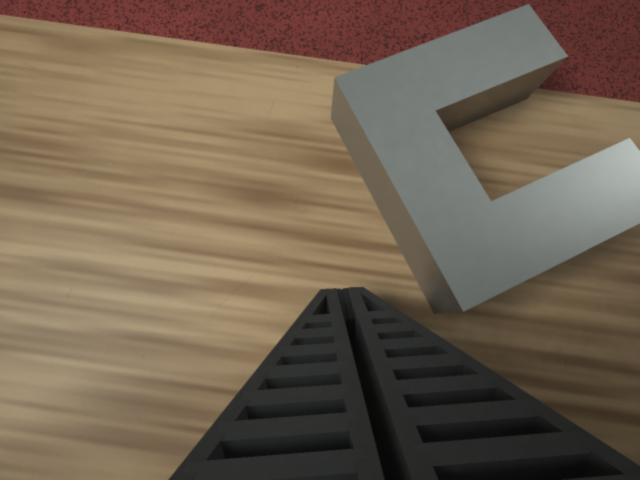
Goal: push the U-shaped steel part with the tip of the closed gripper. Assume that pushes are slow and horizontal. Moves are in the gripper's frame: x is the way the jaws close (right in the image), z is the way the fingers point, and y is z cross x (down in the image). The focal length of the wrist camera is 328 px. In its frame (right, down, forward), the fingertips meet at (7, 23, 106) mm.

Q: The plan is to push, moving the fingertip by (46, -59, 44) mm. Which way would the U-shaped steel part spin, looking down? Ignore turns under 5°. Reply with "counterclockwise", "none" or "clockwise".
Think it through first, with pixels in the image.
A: The push goes from (342, 311) to (446, 107).
In the image, it goes mostly up.
The center of mass is at (470, 160).
The push's line passes left of the center of mass.
Pushing up, left of the center of mass, turns it clockwise.
Answer: clockwise

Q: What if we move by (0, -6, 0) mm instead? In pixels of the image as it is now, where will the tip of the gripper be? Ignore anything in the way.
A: (341, 295)
